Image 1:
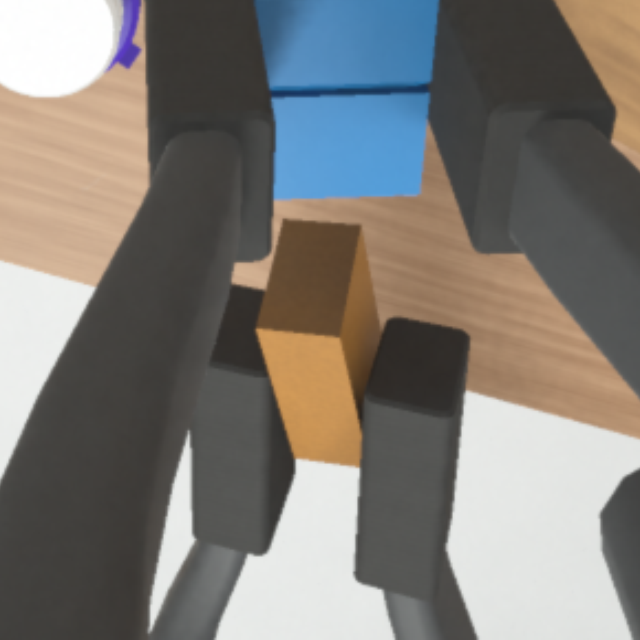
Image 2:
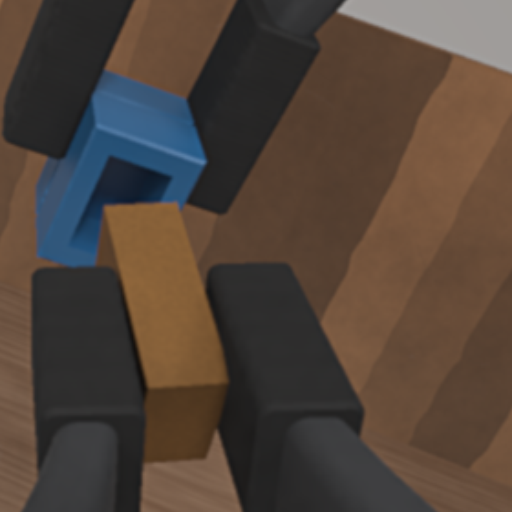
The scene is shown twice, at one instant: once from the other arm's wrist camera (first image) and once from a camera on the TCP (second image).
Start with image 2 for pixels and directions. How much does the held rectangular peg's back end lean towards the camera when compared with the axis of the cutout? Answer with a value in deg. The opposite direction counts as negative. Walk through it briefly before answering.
If it were straight, the held rectangular peg would be seen about 31° from end-on
It's seen about 48° from end-on
Its back end leans 48 - 31 = 17° away from the camera, so its tip points towards the camera
=> -17
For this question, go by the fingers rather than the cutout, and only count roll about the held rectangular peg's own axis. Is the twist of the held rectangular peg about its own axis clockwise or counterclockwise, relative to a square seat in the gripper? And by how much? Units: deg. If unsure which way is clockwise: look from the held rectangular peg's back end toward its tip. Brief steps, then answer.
Across its tip, its midline runs from [97, 248] to [167, 245]
Square in the fingers, that would run from [97, 250] to [167, 243]
So it's rolled about 3° clockwise
=> Clockwise, 3 degrees
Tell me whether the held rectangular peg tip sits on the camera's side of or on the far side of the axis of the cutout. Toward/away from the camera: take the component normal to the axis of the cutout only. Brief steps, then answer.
Image 2: tip at [132, 246], cutout at [119, 212]
Image 1: tip at [310, 275], cutout at [320, 136]
Let g be the gap along the axis, d the offset away from image 2's camera, and s the offset to the right in image 2
s ≈ 1.0 mm
In image 2 it looks 4.6 mm out along the axis: 0.48 g + 0.88 d - 0.01 s = 4.6
In image 1 it looks 15.3 mm out along the axis: 0.83 g - 0.52 d + 0.22 s = 15.3
Solving: g = 16.0 mm, d = -3.5 mm
=> Camera's side
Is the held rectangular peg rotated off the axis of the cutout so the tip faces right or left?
Left
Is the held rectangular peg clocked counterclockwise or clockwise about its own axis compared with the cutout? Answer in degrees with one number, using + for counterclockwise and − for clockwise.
18
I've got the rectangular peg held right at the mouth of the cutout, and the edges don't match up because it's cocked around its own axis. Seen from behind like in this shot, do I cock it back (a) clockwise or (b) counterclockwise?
a
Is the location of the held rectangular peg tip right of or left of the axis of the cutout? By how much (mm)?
Right, 1.0 mm
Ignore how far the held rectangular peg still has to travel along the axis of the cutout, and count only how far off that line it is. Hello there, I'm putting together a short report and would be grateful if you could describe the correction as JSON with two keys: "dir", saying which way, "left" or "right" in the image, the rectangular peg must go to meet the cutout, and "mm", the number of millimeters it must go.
{"dir": "left", "mm": 1.0}
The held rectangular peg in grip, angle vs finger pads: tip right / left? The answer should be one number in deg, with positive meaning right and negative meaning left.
-5
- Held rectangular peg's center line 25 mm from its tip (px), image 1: [338, 396]
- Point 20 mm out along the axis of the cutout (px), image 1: [313, 281]
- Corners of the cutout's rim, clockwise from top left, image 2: [109, 154], [173, 176], [128, 265], [67, 245]
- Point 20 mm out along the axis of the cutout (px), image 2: [131, 287]
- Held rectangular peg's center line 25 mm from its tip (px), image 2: [173, 405]
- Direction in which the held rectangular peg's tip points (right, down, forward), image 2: [-0.11, -0.77, 0.63]
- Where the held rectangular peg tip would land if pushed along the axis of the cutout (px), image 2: [122, 188]
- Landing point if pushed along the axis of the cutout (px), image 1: [315, 155]
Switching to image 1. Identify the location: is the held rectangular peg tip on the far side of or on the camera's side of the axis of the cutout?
Camera's side
